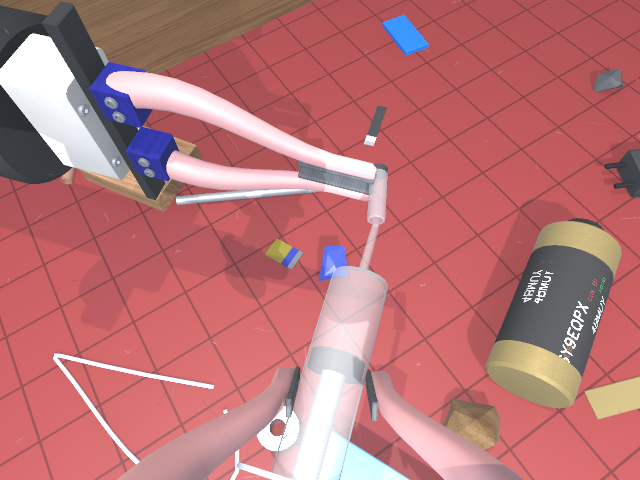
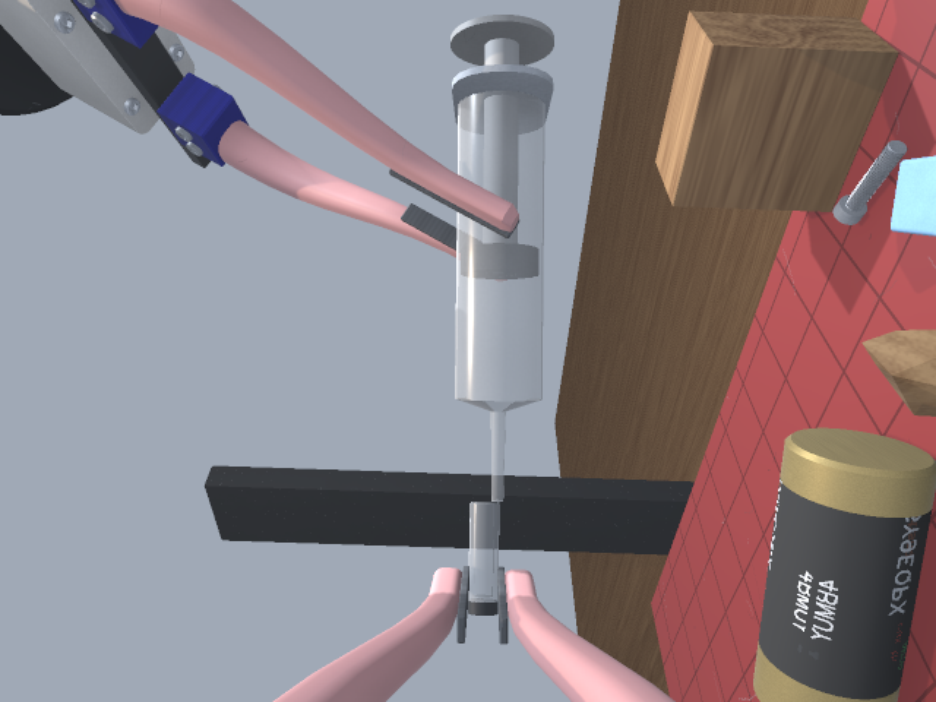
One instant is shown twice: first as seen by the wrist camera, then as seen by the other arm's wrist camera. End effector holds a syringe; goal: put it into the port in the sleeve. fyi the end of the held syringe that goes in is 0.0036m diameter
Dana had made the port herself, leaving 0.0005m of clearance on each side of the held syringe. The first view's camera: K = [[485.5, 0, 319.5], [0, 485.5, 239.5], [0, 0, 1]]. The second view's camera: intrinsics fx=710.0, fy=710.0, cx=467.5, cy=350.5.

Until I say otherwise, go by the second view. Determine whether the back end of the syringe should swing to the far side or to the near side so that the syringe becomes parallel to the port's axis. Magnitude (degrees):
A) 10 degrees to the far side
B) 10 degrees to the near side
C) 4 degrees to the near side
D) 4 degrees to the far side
A
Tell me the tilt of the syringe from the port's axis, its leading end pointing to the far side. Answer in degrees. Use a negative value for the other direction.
+10
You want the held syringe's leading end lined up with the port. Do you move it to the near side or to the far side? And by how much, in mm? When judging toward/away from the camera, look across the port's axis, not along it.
near side, 0.2 mm
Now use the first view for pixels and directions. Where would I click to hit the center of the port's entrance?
[376, 220]
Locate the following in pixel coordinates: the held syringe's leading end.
[375, 225]
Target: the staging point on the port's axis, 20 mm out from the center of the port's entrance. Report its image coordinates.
[373, 267]
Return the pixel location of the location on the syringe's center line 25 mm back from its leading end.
[359, 281]
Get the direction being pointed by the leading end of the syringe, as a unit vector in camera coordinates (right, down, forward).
[0.29, -0.84, 0.45]
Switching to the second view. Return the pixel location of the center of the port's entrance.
[484, 502]
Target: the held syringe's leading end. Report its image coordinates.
[497, 500]
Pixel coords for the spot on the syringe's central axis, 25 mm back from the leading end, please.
[498, 396]
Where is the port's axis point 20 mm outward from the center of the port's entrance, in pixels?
[486, 419]
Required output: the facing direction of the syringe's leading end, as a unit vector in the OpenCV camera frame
[-0.01, 1.00, -0.02]
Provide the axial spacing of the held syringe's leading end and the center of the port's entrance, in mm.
0.4 mm
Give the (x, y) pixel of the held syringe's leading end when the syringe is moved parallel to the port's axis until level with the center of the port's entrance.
[497, 502]
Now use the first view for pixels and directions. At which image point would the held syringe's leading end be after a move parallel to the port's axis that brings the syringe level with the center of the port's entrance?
[375, 224]
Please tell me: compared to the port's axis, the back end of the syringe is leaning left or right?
left
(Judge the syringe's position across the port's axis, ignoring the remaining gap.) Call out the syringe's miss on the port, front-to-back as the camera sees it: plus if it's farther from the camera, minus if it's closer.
+3.0 mm
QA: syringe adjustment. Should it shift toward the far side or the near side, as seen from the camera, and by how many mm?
Near side, 3.0 mm
